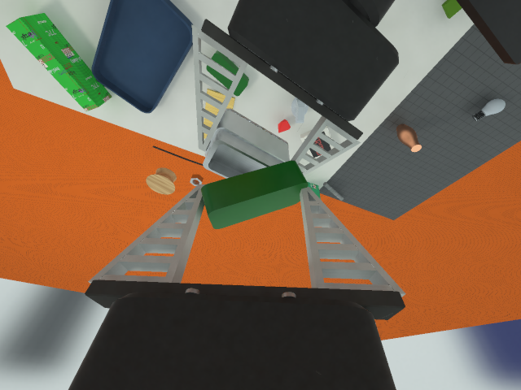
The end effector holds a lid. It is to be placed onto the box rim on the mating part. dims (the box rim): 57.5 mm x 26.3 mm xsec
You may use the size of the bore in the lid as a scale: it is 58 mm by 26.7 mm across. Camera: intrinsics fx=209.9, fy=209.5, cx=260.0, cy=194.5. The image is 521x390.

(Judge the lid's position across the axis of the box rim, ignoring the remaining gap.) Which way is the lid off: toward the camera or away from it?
Toward the camera, 2.8 mm.
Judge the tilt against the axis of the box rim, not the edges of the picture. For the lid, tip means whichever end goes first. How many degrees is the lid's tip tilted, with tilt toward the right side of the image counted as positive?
-25°
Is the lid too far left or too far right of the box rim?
right
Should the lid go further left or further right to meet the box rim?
left
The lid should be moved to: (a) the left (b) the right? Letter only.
a
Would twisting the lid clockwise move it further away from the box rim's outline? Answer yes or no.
No
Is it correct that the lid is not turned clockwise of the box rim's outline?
Yes
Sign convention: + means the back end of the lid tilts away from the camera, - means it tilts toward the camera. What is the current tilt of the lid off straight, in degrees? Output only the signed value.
+16
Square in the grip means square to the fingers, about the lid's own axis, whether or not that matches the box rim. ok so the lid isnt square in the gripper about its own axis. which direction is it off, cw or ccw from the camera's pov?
cw
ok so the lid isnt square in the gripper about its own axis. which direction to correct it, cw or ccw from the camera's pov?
ccw
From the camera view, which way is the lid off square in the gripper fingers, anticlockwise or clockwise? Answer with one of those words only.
clockwise
